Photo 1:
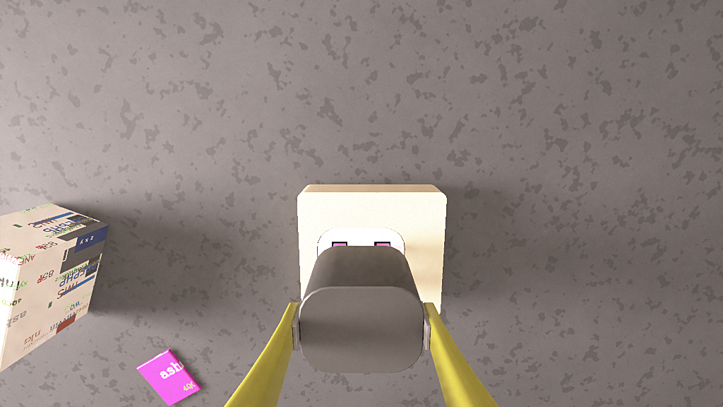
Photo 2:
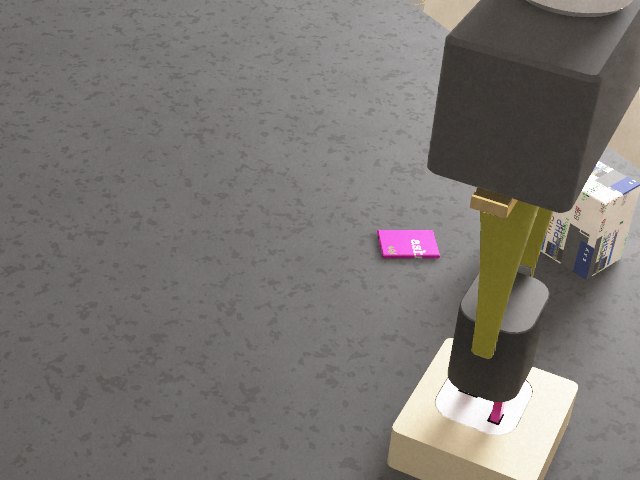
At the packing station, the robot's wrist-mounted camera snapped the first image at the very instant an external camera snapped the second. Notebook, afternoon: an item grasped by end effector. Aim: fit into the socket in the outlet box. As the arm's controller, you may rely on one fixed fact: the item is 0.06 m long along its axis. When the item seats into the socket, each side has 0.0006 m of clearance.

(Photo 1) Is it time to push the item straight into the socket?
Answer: Yes. It's lined up and straight, so push it straight in.
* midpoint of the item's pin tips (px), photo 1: [361, 264]
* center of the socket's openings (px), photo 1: [361, 264]
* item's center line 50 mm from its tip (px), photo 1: [361, 316]
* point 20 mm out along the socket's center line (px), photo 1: [360, 281]
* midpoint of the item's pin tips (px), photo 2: [484, 396]
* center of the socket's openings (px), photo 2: [484, 396]
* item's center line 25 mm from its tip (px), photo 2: [492, 357]
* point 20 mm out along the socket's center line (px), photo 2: [490, 365]
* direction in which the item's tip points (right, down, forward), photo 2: [-0.07, 0.80, 0.59]
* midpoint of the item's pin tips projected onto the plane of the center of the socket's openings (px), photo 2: [484, 396]
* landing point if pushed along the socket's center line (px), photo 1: [361, 264]
